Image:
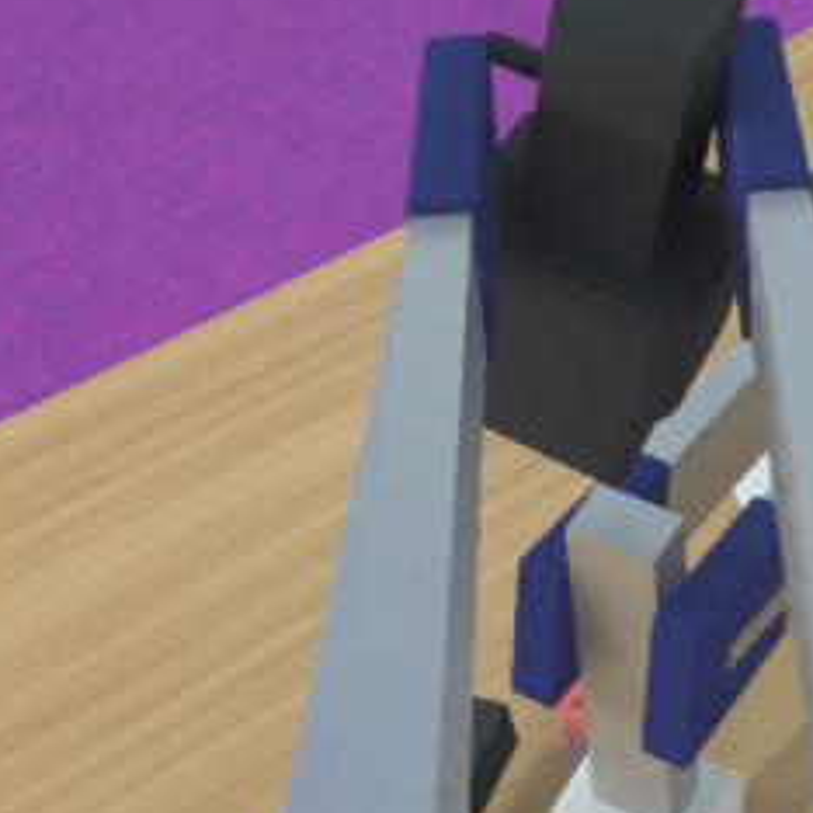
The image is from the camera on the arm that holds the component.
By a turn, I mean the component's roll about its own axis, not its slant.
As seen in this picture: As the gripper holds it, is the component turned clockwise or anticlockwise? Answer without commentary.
Clockwise
